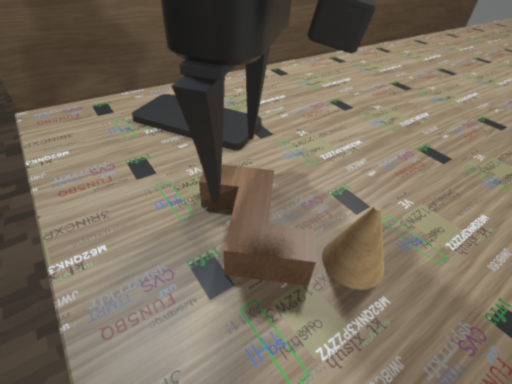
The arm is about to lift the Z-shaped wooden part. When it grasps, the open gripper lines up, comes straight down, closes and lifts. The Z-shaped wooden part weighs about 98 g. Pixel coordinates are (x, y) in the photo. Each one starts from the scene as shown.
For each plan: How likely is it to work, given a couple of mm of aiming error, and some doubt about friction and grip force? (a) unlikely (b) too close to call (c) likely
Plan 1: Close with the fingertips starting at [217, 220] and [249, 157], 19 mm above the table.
c
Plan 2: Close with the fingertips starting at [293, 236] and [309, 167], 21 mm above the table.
a
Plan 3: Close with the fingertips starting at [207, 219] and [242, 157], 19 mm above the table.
c
